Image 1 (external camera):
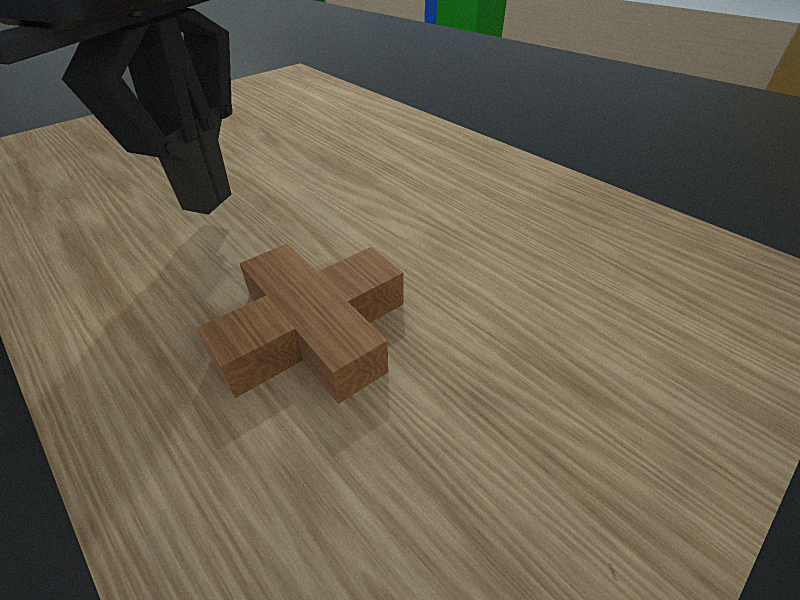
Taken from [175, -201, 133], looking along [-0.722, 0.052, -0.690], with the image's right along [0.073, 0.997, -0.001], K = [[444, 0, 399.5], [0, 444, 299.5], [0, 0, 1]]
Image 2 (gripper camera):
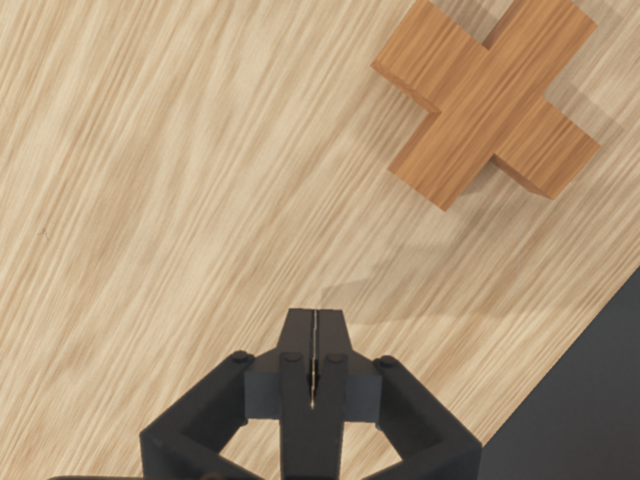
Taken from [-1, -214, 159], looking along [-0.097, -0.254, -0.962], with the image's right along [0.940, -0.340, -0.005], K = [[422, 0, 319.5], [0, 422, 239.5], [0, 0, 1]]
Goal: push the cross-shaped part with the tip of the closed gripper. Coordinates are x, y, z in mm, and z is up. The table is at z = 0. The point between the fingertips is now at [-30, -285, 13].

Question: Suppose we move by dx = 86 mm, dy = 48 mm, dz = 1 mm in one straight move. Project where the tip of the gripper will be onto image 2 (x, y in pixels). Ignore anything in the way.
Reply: [507, 127]

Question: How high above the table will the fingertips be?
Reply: 14 mm

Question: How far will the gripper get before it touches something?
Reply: About 52 mm
